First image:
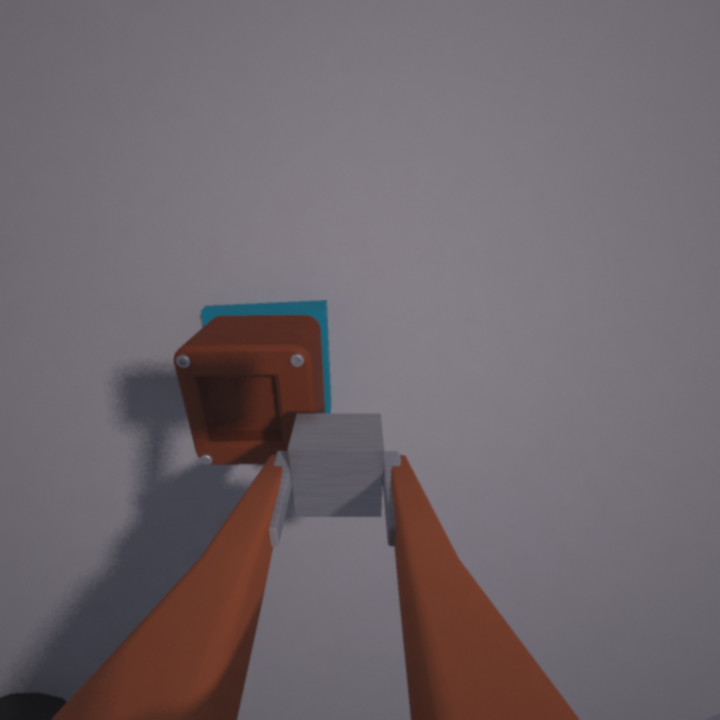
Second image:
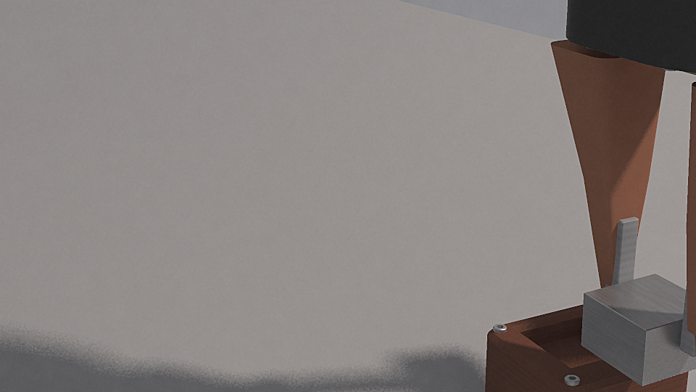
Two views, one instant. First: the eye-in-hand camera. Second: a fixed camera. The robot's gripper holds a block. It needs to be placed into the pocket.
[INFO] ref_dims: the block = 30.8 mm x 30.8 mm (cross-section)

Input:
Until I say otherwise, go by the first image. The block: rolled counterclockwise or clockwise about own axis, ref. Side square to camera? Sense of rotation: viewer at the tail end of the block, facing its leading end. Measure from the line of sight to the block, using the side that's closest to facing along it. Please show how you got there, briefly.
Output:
Across its leading end, its midline runs from (299, 446) to (379, 445)
Square to the camera, that would run from (299, 443) to (379, 448)
So it's rolled about 4° counterclockwise
=> Counterclockwise
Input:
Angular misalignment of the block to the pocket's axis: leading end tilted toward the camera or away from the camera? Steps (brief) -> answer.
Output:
If it were straight, the block would be seen about 39° from end-on
It's seen about 40° from end-on
Its tail end leans 40 - 39 = 1° away from the camera, so its leading end points toward the camera
=> Toward
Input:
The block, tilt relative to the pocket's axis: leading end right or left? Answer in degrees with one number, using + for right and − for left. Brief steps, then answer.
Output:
Leading end at (339, 446)
20 mm back along its center line: (337, 485)
If it were straight, that would be at (337, 483)
The difference has a component of 0.6 px right
At about 2.92 px/mm, that's 0.6 / 2.92 = 0.2 mm
Its tail end leans asin(0.2 / 20) = 1° that way, so its leading end points left
=> -1
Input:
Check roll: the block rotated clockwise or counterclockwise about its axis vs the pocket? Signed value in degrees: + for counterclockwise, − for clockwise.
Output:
-1
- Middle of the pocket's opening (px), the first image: (239, 412)
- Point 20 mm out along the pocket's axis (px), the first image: (223, 443)
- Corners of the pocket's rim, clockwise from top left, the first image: (193, 378), (274, 378), (281, 443), (207, 444)
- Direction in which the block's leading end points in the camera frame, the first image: [0.00, -0.45, 0.89]
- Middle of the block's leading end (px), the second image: (647, 354)
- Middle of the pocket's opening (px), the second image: (579, 336)
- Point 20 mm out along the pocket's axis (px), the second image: (583, 288)
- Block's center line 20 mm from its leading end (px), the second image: (651, 300)
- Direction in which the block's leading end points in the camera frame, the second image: [0.03, 0.94, 0.35]
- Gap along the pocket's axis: 14.3 mm
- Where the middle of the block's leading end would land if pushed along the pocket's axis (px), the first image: (341, 424)
